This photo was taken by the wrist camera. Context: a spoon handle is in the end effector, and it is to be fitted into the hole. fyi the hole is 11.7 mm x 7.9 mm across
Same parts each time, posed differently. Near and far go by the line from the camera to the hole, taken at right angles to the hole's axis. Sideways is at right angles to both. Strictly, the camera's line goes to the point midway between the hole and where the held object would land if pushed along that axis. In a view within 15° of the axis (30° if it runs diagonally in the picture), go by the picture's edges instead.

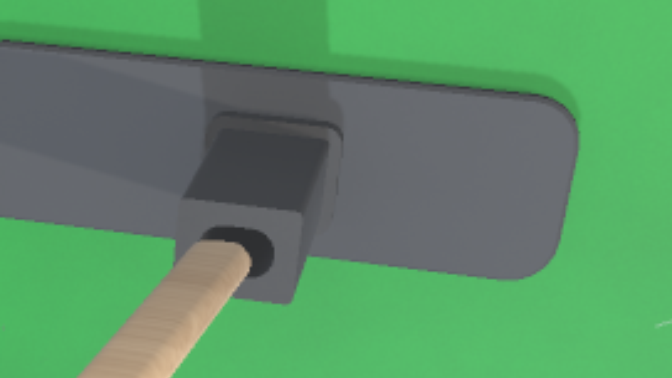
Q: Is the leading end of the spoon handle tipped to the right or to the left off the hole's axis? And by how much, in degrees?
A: right, 5.3°
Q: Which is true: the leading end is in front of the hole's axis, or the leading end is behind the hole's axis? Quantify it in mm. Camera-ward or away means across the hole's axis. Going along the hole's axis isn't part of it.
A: in front, 8.8 mm

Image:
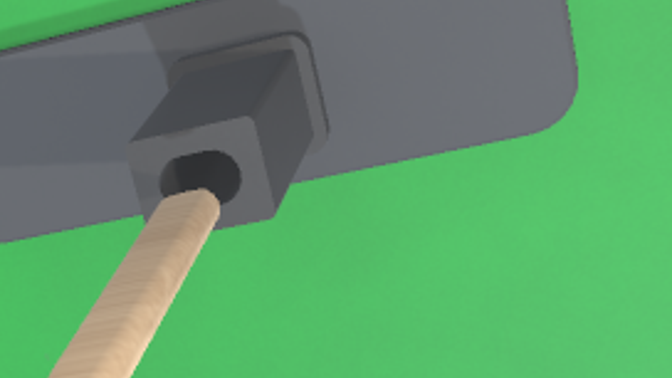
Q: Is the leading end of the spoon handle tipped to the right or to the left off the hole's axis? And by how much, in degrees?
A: left, 0.2°
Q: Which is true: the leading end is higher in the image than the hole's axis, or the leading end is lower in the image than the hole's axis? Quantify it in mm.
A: lower, 0.6 mm

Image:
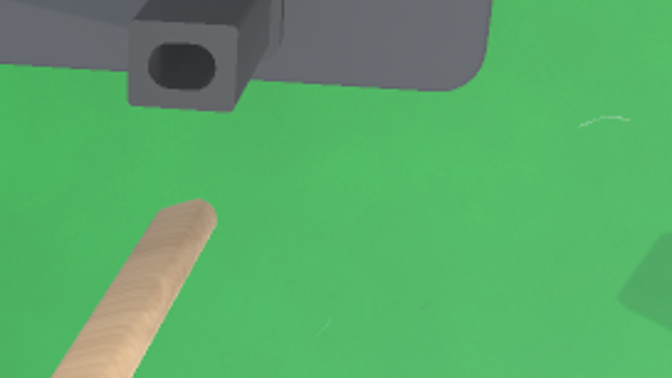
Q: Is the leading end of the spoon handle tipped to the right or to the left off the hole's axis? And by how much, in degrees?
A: right, 1.3°
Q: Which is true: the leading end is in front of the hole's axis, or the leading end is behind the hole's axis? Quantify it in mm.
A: in front, 8.1 mm

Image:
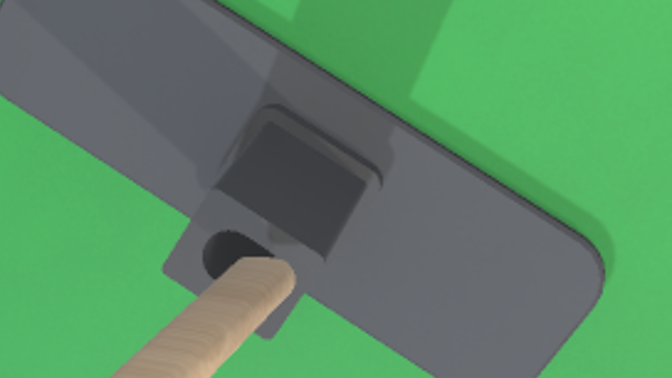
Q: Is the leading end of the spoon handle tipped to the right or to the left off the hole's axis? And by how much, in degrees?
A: right, 4.4°
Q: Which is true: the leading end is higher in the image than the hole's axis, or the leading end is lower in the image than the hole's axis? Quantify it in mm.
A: higher, 1.2 mm

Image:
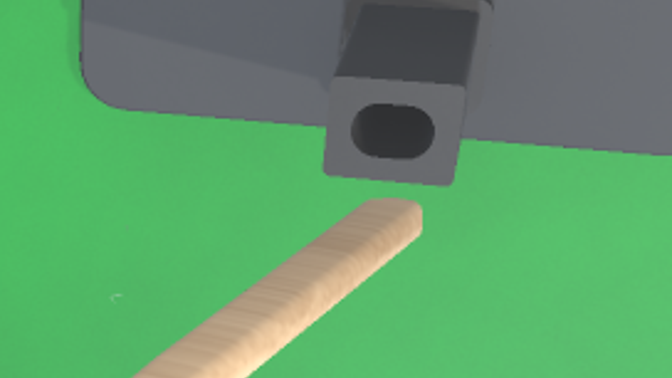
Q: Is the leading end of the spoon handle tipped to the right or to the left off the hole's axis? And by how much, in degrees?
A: right, 18.3°

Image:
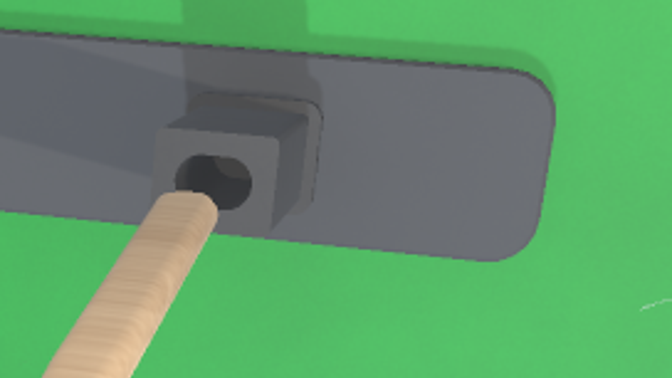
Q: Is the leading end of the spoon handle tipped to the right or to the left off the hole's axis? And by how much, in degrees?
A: right, 0.8°
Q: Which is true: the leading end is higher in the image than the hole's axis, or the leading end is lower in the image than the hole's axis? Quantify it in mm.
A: higher, 0.8 mm

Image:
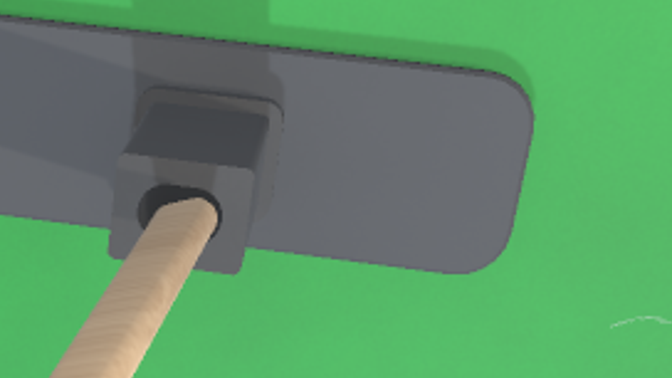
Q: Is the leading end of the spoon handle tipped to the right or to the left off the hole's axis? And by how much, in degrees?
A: right, 3.6°
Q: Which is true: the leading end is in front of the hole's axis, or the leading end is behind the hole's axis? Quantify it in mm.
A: in front, 1.3 mm

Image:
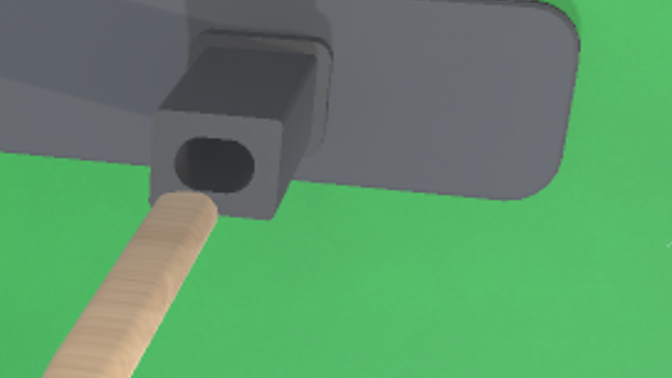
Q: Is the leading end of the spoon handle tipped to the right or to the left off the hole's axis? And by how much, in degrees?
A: 0.0°
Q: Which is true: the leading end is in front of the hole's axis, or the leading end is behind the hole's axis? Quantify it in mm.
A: 0.0 mm
